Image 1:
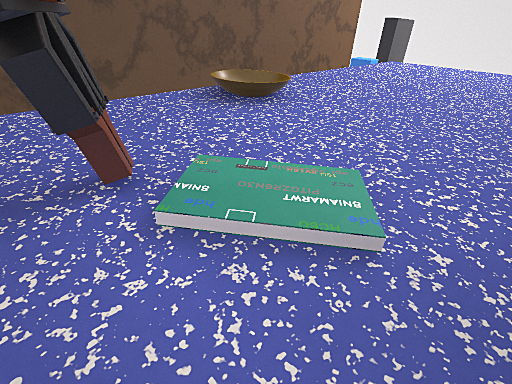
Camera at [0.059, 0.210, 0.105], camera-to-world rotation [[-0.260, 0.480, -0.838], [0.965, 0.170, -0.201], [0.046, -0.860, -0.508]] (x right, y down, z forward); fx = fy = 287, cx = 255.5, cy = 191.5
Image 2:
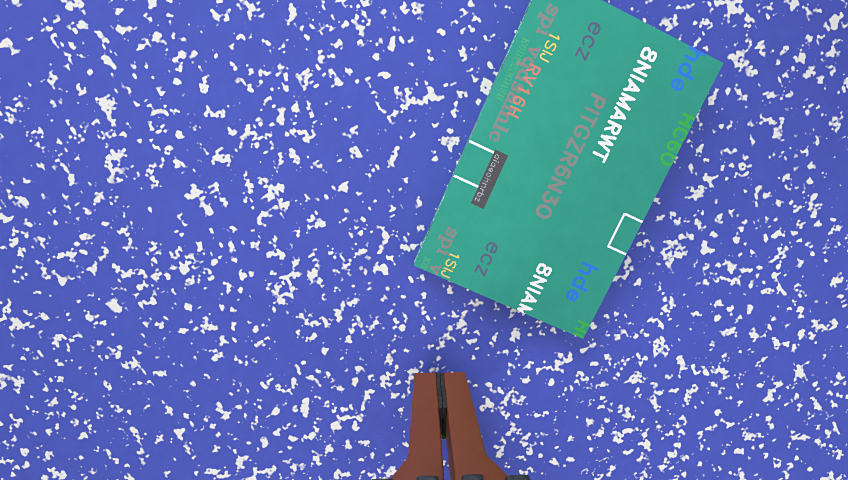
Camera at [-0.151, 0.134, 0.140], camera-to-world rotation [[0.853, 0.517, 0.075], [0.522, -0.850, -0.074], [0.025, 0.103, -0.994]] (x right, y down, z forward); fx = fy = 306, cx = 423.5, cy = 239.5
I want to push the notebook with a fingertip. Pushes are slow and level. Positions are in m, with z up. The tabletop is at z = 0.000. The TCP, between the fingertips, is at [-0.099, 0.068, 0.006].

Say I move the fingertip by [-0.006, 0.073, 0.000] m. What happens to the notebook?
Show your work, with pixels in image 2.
The push goes from [439, 388] to [513, 247].
In image 2, it goes mostly up.
The center of mass is at [559, 168].
The push's line passes through the center of mass.
Pushing up, through the center of mass, slides it with almost no turn.
Answer: It slides along with almost no turn.

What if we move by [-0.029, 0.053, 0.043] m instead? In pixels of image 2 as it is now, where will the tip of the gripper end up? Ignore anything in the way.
[460, 284]
